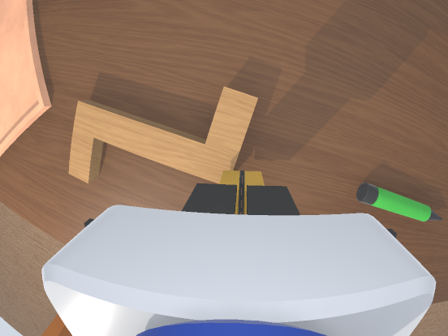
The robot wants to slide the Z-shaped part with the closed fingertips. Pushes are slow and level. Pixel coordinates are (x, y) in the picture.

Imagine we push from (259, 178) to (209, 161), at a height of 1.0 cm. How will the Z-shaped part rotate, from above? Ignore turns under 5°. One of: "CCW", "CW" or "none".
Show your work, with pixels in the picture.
In the picture, it goes mostly left.
The center of mass is at (148, 138).
The push's line passes through the center of mass.
Pushing left, through the center of mass, slides it with almost no turn.
Answer: none
